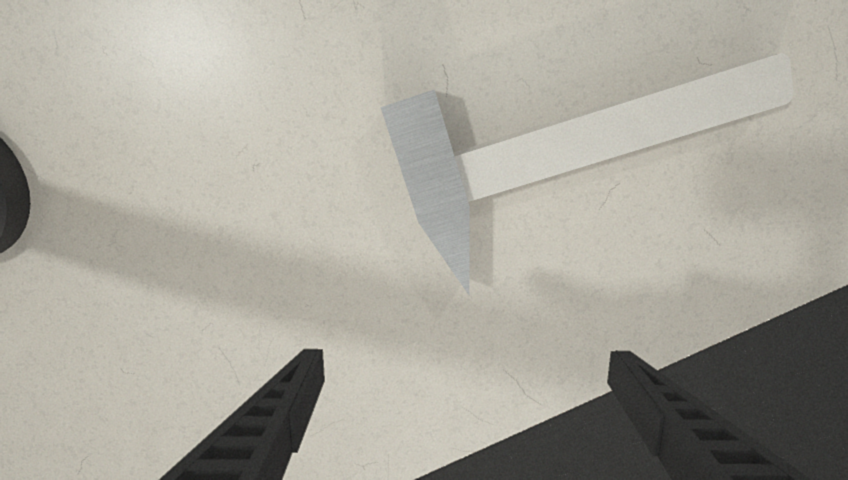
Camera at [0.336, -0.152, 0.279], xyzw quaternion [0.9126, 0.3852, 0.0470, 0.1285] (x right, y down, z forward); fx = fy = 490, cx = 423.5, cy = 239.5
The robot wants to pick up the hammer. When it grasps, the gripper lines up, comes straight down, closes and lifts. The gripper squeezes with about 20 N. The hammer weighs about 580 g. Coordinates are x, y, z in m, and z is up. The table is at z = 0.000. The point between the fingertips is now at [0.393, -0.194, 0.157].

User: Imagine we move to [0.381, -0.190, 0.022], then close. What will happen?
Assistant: It's held firmly, and lifts cleanly.

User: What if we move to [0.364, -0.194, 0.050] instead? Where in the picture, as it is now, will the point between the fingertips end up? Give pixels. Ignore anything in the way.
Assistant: [408, 210]

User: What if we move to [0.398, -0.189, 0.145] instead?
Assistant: [482, 344]
